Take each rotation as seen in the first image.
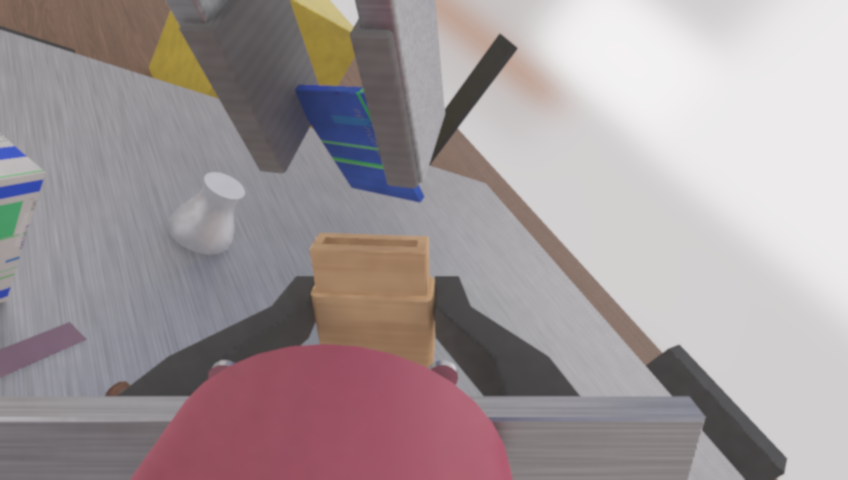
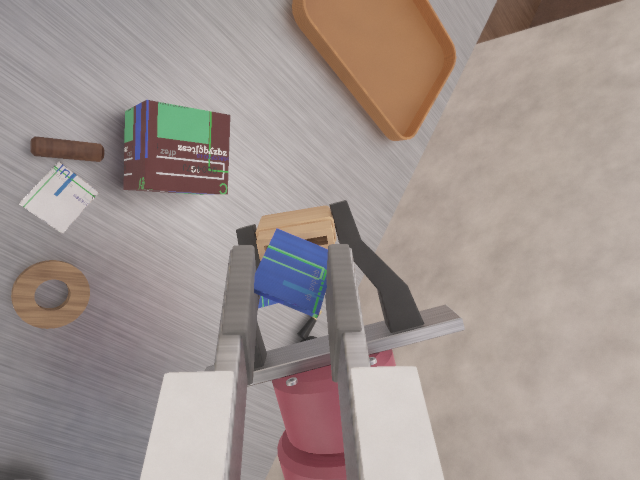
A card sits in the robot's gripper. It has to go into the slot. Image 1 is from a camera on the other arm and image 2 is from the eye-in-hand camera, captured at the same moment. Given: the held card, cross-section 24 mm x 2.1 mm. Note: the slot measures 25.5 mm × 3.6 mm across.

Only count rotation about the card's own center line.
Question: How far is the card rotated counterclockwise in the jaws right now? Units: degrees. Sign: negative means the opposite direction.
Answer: -18

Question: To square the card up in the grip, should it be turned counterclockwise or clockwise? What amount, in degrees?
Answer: counterclockwise, 18°
